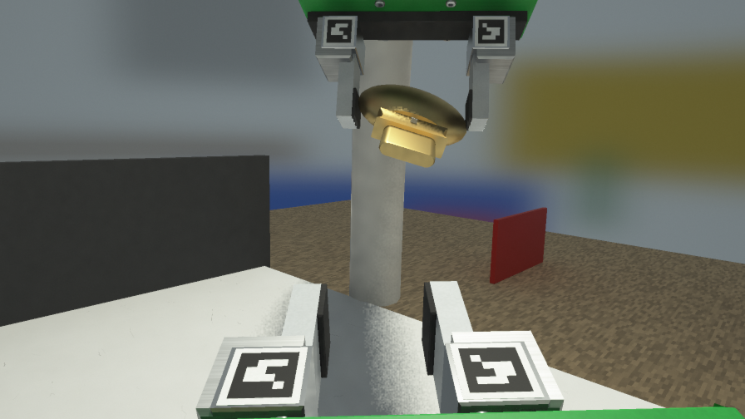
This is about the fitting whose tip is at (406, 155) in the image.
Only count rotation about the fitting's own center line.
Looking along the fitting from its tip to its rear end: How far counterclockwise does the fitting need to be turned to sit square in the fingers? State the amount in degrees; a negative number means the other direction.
17
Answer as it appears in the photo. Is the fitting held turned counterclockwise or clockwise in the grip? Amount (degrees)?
Clockwise, 17 degrees
